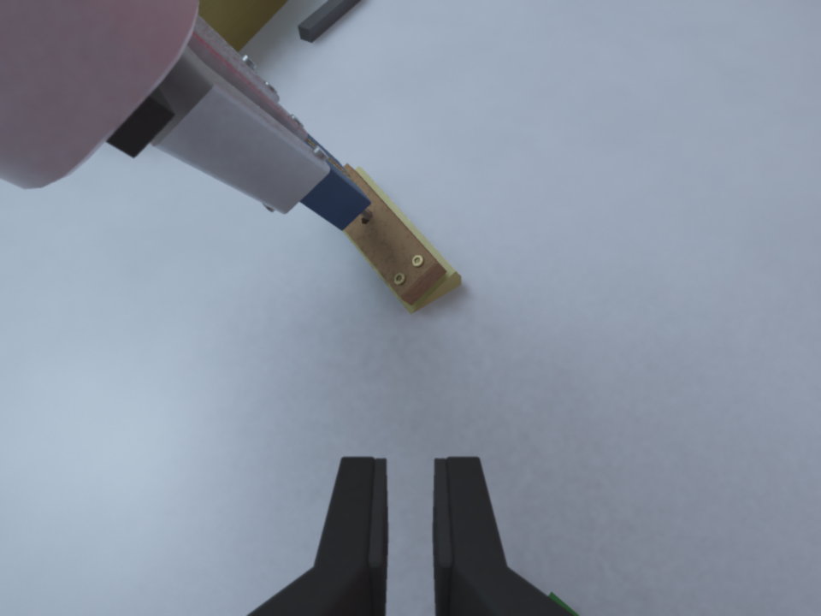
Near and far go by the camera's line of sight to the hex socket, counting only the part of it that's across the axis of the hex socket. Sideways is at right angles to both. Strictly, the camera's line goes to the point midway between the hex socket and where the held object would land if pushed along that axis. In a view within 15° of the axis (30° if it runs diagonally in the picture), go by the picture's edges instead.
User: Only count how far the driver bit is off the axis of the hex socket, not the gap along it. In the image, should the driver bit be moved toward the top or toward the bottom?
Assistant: Bottom

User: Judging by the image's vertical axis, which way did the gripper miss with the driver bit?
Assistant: Up

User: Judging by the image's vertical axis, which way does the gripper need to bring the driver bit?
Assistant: Down
